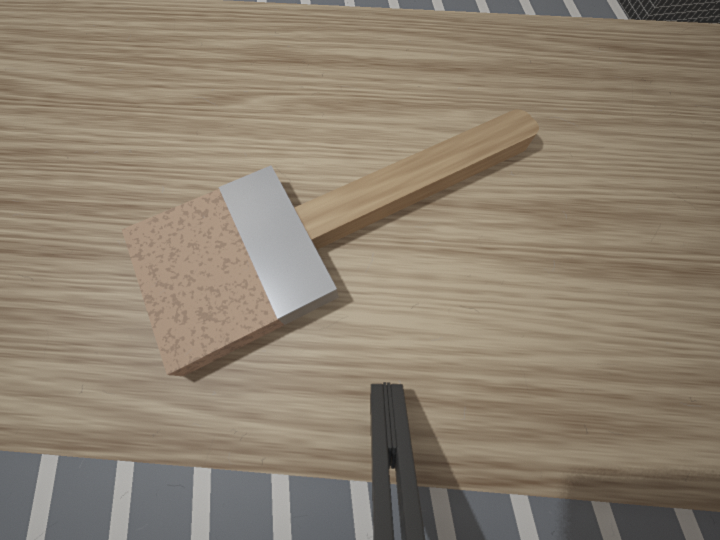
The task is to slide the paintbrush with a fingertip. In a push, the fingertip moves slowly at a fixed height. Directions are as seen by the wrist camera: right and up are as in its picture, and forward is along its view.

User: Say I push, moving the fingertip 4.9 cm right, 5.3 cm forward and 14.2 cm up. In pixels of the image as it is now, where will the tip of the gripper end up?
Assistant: (468, 97)

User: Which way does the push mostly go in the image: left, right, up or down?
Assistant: up

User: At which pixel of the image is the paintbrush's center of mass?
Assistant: (302, 230)

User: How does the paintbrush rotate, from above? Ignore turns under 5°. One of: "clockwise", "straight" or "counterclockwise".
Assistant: counterclockwise

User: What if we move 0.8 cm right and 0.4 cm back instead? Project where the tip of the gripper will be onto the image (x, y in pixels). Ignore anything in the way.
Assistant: (408, 397)

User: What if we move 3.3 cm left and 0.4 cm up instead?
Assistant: (299, 382)

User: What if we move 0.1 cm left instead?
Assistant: (384, 392)

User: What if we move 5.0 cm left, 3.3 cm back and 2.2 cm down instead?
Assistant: (219, 513)

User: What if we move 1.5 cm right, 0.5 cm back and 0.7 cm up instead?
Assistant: (426, 377)
